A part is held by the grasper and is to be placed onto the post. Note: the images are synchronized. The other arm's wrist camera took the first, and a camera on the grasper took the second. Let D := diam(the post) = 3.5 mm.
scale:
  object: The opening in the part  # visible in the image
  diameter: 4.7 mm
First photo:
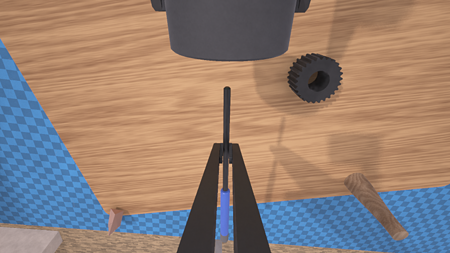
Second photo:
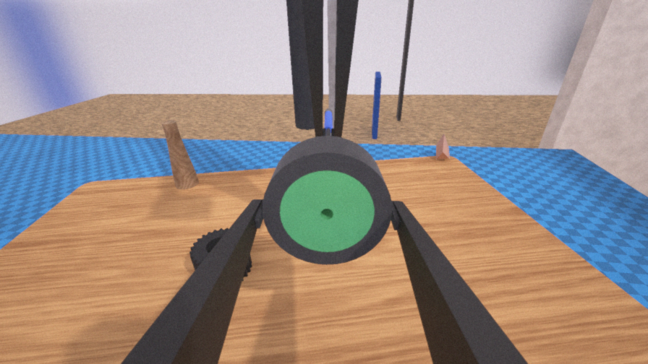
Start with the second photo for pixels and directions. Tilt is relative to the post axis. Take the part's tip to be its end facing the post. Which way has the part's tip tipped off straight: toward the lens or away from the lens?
Away from the lens, by 3°.
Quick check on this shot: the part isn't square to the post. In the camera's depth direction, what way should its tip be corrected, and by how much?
Toward the camera, 3°
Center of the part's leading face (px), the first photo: (229, 47)
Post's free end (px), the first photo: (227, 87)
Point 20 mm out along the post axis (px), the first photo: (228, 40)
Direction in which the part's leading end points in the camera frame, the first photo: [-0.01, 0.84, 0.54]
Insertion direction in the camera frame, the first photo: [-0.01, 0.86, 0.50]
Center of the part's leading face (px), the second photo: (327, 188)
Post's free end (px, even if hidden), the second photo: (328, 171)
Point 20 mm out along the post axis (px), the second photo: (328, 191)
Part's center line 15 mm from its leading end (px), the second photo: (327, 205)
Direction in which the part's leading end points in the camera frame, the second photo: [0.02, -0.43, 0.90]
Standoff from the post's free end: 17 mm
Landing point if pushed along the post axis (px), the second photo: (327, 171)
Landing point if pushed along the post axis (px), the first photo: (228, 87)
